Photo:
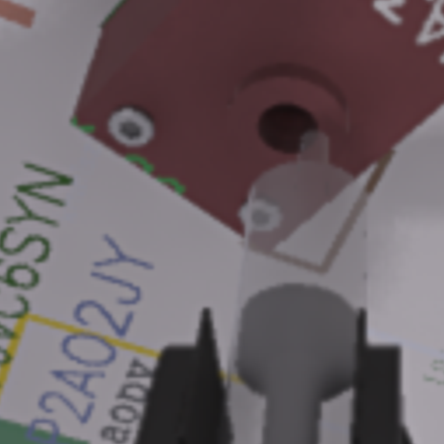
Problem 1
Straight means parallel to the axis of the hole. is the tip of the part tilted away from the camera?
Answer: no
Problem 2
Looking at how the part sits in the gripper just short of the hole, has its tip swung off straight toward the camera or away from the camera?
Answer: Its tip has swung 4° toward the camera.
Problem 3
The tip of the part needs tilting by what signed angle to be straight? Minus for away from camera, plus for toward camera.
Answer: -4°
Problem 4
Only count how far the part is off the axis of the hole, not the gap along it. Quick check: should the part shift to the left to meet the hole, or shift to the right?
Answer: It should shift to the left.
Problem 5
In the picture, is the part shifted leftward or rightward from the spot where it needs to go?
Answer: It's shifted rightward.
